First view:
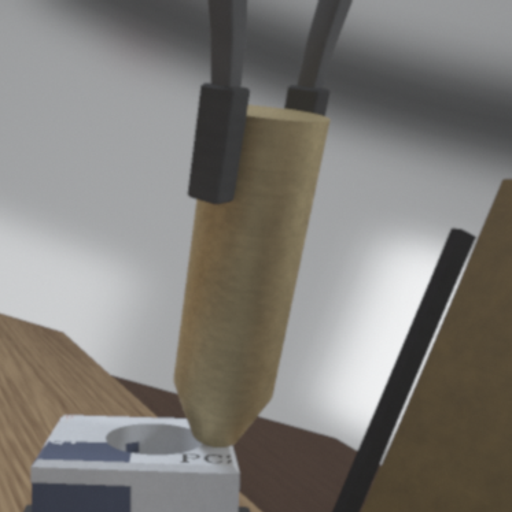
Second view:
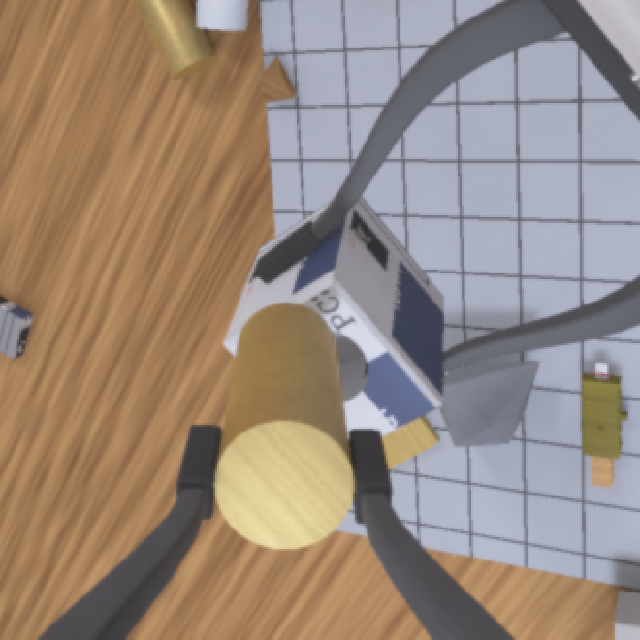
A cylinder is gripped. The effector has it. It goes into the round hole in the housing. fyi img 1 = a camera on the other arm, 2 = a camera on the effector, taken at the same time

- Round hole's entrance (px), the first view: [154, 438]
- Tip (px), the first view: [214, 434]
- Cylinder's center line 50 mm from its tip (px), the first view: [249, 227]
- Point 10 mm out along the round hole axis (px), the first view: [155, 397]
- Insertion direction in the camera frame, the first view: [-0.02, 0.99, 0.16]
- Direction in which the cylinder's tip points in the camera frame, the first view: [-0.09, 0.90, 0.42]
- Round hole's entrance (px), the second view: [321, 367]
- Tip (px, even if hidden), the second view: [287, 329]
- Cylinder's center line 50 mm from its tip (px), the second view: [285, 423]
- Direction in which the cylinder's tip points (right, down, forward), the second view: [0.02, -0.18, 0.98]
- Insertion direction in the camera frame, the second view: [0.18, -0.41, 0.89]
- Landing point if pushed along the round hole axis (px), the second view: [288, 325]
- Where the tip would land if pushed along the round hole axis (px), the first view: [214, 440]
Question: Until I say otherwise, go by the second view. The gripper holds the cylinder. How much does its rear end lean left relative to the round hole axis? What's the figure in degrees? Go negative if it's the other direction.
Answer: -6
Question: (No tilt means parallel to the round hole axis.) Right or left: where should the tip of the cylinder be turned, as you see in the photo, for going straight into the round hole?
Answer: right
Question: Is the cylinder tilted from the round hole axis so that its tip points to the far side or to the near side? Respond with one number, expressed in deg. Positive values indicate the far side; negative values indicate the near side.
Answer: +16
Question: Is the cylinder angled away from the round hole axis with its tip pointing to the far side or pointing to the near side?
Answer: Far side
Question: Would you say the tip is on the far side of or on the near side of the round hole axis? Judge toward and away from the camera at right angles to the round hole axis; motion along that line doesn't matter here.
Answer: Near side
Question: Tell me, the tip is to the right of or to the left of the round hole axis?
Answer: Left
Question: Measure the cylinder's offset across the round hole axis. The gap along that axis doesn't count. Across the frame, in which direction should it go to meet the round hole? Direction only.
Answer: right
